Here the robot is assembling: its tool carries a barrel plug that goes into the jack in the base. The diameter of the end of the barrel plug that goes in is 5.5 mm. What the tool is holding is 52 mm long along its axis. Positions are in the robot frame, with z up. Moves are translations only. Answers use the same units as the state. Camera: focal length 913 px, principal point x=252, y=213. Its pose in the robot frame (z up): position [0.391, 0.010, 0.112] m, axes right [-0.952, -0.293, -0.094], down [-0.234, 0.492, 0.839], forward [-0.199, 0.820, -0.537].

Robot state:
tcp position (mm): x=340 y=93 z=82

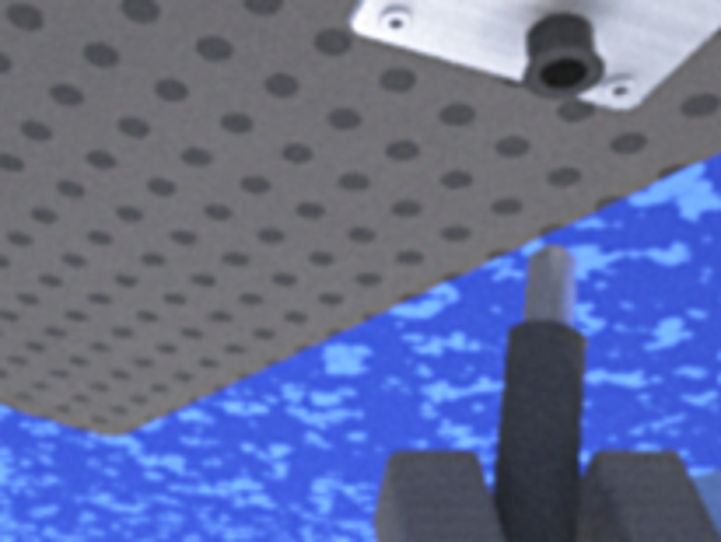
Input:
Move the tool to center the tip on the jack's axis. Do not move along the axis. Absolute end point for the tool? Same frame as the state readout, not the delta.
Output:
x=338 y=90 z=82
